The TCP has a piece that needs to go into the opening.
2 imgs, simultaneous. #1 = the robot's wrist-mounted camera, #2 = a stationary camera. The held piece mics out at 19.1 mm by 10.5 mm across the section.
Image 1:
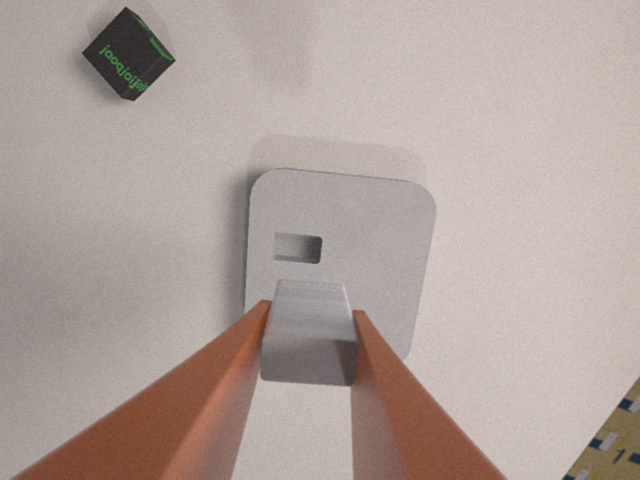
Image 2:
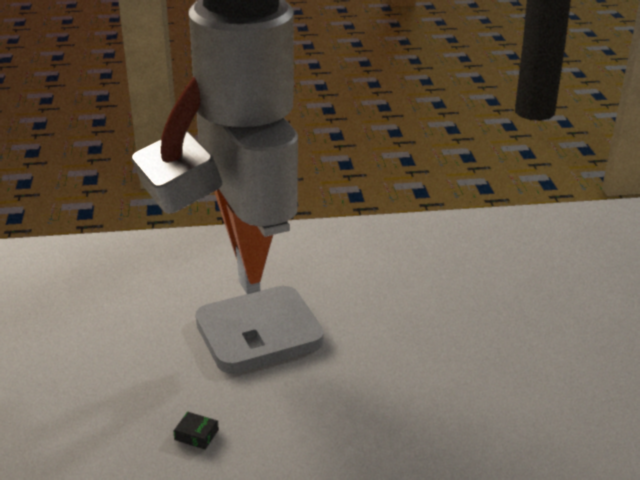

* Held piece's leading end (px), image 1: (309, 298)
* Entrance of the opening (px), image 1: (296, 248)
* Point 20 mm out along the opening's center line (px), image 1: (291, 264)
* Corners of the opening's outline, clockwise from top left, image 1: (272, 231), (322, 236), (319, 264), (270, 259)
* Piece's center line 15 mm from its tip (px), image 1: (309, 324)
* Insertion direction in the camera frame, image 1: [0.01, -0.26, 0.97]
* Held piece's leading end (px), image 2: (249, 285)
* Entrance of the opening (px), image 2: (253, 339)
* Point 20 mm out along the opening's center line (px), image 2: (252, 317)
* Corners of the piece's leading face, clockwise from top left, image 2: (238, 280), (252, 277), (261, 291), (247, 294)
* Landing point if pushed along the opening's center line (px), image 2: (251, 332)
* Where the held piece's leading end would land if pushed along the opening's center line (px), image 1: (313, 253)
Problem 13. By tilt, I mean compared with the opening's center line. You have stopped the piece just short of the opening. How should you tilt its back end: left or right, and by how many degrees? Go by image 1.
Left, 2°
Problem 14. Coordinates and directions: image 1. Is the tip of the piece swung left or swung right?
It's swung left.
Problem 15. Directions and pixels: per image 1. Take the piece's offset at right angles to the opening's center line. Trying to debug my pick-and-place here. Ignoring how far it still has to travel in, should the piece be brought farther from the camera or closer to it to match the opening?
Closer
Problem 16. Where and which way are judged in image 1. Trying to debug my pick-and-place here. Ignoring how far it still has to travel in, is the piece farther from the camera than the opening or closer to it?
Farther
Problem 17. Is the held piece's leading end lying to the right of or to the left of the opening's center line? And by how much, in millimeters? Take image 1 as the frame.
Right, 7.3 mm
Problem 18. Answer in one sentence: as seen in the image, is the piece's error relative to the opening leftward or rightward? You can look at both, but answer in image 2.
Its error is leftward.
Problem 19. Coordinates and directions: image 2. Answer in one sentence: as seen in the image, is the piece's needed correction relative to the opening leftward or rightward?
Its needed correction is rightward.
